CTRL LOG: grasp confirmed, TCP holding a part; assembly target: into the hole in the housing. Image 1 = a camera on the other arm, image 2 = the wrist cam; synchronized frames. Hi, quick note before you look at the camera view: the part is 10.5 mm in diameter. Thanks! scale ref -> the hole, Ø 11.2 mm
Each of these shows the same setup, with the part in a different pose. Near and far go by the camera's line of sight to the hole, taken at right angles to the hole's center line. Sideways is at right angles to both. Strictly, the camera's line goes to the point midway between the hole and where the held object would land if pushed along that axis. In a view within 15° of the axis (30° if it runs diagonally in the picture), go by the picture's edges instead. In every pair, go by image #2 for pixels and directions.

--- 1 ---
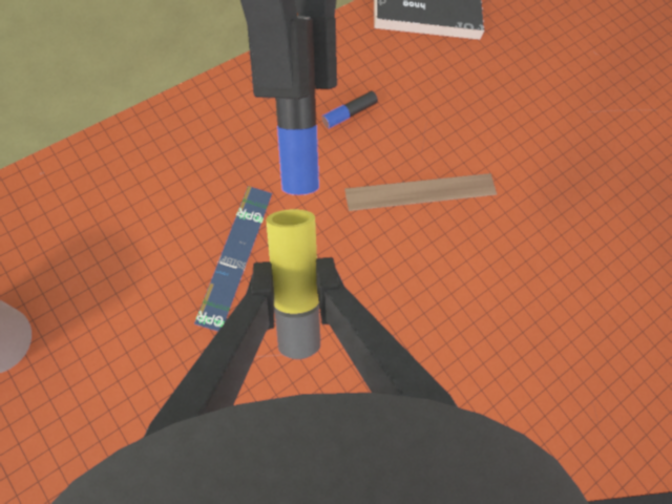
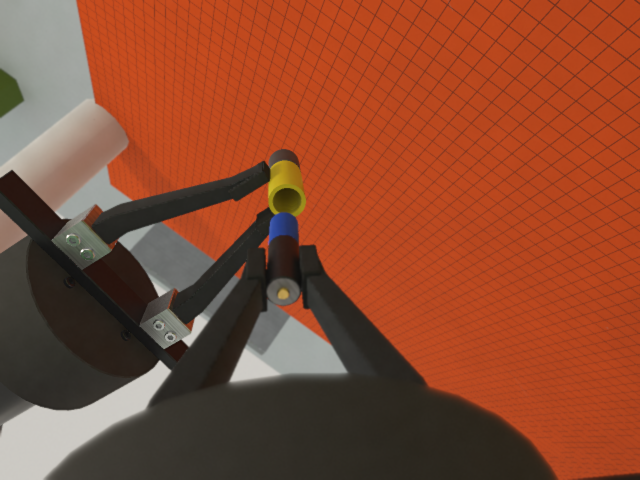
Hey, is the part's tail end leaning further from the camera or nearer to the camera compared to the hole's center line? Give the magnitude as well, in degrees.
1.2° further

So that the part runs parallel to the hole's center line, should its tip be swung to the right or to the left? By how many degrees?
2.1° left

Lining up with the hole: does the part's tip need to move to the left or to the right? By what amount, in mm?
1.9 mm right

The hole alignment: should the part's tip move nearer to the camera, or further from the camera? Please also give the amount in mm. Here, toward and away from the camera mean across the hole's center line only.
4.9 mm nearer

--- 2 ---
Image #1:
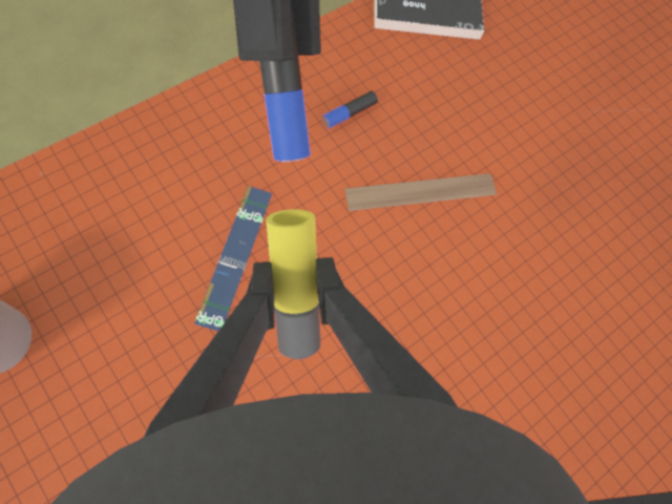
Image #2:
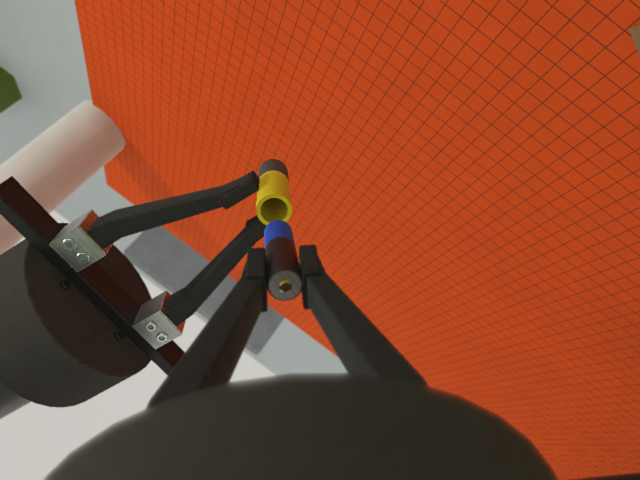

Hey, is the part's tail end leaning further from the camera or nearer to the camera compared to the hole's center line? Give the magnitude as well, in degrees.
5.8° nearer

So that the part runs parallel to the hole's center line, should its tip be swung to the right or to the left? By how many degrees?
1.8° right

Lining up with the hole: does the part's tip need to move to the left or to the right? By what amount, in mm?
1.2 mm left

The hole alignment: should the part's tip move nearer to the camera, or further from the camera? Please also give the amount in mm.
1.2 mm nearer

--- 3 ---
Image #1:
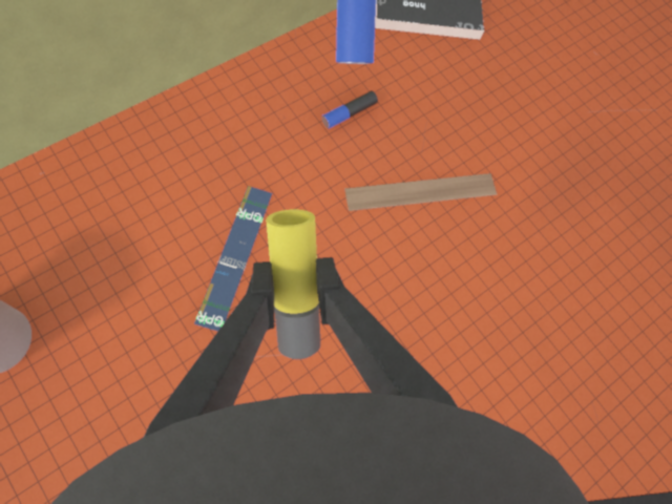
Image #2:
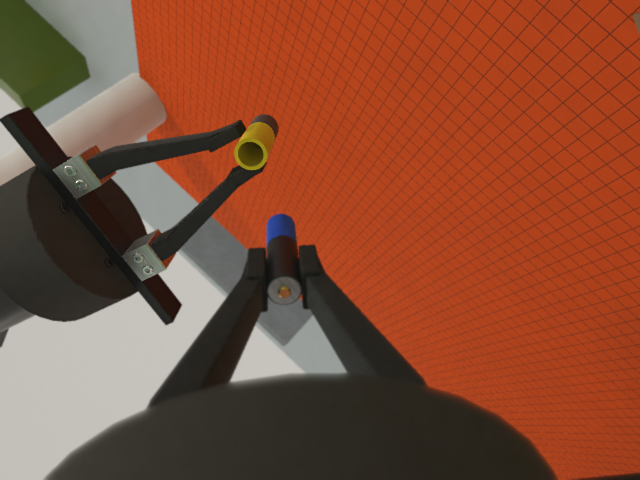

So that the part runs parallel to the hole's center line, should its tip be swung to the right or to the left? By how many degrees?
6.8° right

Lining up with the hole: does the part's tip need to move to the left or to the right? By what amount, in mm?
21.1 mm left

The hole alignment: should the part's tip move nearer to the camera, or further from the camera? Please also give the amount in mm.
7.2 mm nearer

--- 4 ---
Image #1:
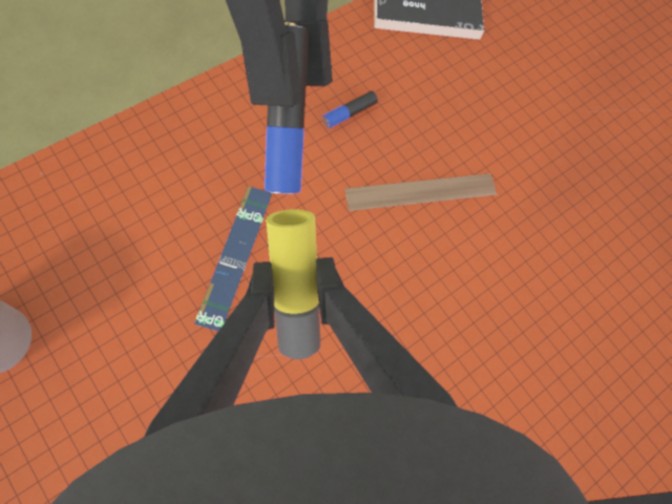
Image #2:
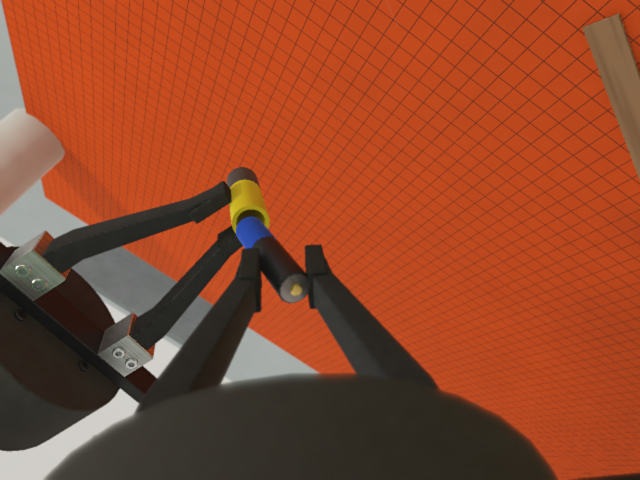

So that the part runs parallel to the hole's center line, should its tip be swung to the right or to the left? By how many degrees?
12.8° right

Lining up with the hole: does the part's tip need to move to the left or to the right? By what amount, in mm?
1.1 mm right

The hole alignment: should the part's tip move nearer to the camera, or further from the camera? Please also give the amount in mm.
1.5 mm further
